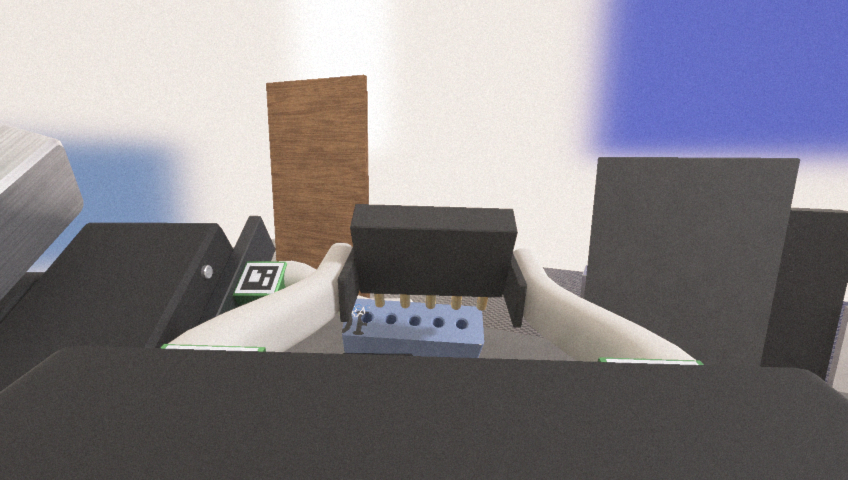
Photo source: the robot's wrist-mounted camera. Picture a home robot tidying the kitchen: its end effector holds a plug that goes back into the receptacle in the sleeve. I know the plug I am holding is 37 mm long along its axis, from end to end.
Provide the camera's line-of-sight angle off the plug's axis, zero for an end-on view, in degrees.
37°

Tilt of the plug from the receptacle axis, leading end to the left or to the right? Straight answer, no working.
Right

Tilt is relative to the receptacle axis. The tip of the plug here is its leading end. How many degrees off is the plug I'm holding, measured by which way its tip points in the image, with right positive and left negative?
4°

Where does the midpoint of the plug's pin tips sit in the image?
[430, 305]

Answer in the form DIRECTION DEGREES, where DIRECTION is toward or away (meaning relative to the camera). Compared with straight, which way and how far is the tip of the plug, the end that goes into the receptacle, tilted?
toward 2

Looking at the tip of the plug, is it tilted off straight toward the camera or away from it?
Toward

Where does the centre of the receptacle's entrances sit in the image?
[414, 320]

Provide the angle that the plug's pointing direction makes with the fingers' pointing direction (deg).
67°

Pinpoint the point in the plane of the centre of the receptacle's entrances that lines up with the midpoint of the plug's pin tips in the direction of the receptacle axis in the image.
[427, 323]

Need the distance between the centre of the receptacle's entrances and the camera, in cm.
13.9 cm

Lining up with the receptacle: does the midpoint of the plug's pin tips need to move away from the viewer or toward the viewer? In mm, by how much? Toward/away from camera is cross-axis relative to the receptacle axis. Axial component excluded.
Away, 0.6 mm

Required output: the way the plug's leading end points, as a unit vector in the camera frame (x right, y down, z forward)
[-0.02, 0.70, 0.71]

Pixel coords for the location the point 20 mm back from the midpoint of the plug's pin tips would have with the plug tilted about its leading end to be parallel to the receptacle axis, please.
[437, 264]

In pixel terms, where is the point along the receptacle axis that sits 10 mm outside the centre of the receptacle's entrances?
[416, 303]

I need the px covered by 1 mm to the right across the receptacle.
3.0

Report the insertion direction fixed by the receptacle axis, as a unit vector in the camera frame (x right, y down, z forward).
[-0.09, 0.67, 0.74]
